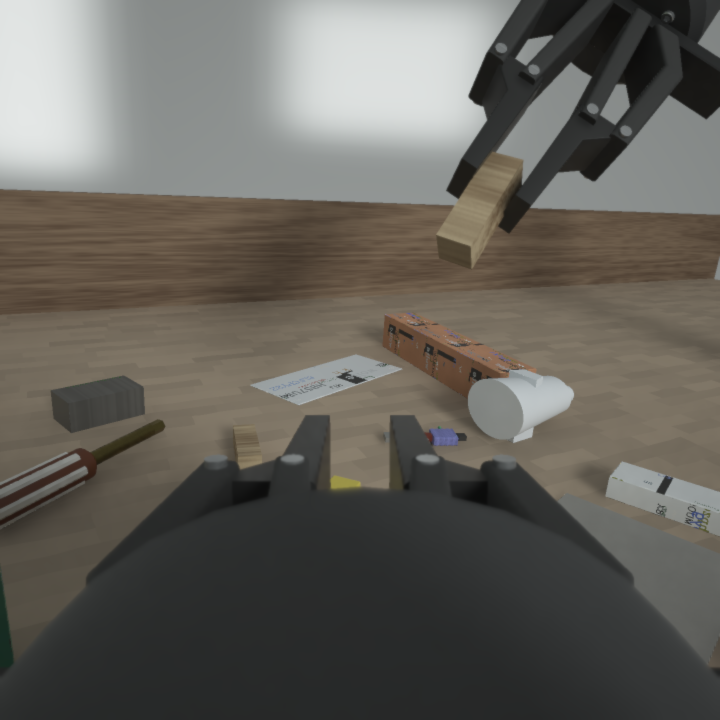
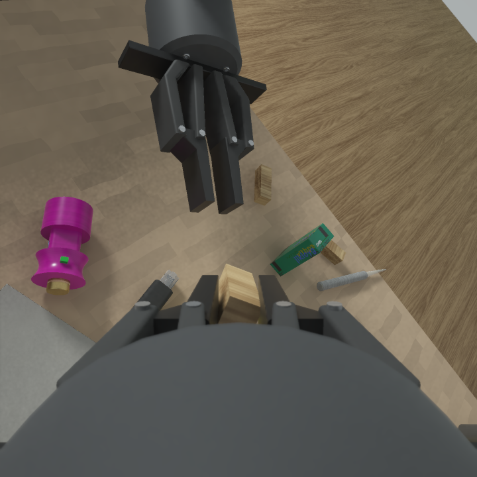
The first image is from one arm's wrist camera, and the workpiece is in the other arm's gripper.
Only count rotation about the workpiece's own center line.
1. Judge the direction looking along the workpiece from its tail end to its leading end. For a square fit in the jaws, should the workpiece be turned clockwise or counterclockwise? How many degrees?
22 degrees counterclockwise
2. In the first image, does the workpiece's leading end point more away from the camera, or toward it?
Toward
